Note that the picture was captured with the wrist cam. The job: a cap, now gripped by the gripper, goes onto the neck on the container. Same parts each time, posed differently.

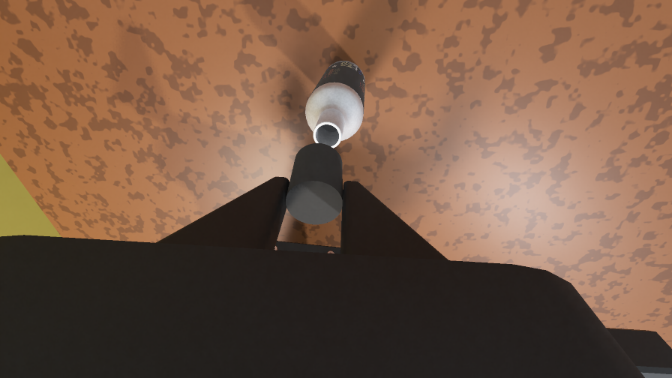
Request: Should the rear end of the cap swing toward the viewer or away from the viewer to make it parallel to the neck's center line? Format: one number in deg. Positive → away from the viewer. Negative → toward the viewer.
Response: -4
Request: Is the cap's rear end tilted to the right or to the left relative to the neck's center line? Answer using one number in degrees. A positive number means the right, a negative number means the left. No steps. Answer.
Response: 6
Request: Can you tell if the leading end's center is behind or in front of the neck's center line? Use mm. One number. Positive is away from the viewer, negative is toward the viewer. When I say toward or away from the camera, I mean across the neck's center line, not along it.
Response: -0.1
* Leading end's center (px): (318, 163)

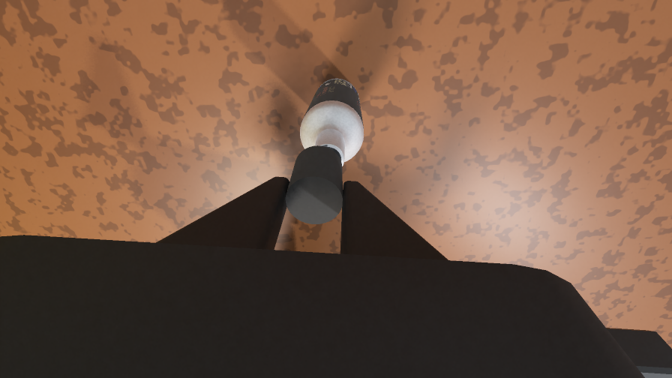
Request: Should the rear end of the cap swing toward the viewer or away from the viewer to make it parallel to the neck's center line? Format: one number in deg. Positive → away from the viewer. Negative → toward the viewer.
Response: -3
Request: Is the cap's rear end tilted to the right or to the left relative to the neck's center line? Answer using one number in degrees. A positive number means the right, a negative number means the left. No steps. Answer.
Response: 2
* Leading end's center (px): (318, 167)
